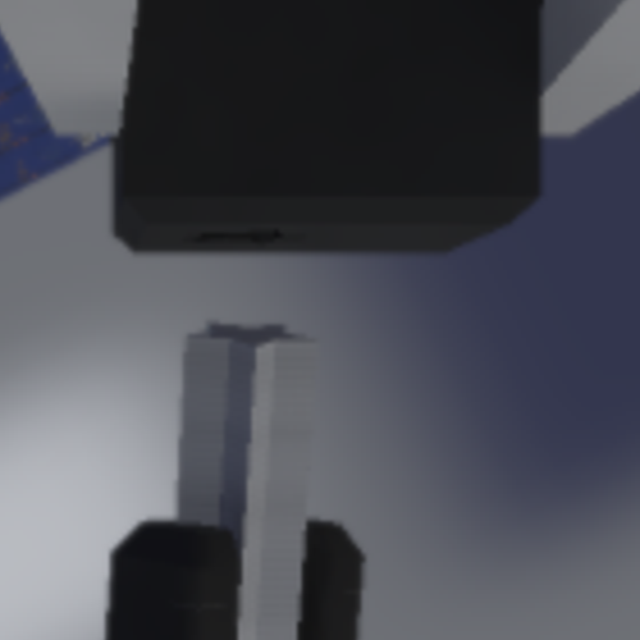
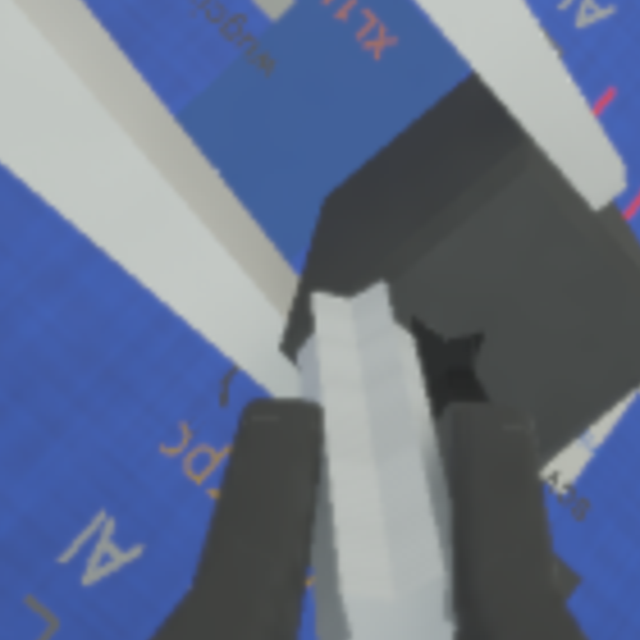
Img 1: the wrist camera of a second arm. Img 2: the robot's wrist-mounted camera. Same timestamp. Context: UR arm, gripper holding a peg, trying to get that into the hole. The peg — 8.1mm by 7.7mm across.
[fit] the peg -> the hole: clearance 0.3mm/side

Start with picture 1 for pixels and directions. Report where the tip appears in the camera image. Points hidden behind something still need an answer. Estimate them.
(250, 333)

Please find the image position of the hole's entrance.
(243, 237)

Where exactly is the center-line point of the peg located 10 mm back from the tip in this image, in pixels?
(240, 491)

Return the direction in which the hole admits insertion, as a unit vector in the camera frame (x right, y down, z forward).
[0.00, -1.00, -0.04]

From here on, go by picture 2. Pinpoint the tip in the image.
(353, 328)

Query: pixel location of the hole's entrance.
(436, 373)

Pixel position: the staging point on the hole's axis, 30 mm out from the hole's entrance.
(445, 600)

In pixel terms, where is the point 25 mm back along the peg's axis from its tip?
(392, 592)

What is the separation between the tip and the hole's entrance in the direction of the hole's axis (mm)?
7 mm

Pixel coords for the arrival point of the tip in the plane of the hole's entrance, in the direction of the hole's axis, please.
(358, 297)

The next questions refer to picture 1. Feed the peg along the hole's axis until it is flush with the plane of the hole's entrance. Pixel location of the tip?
(250, 223)

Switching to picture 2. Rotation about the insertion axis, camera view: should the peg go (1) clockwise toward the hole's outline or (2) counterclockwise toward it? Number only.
1

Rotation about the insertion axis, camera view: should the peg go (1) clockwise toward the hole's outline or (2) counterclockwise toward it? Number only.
1

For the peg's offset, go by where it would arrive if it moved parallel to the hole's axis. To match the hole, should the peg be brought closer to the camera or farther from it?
Farther

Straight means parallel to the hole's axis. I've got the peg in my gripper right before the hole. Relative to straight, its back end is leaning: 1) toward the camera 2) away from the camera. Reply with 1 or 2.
2

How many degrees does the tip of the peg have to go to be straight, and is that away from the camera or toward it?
11°, away from the camera

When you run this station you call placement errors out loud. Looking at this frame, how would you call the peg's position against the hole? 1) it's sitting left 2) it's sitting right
1

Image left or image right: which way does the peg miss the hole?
Image left
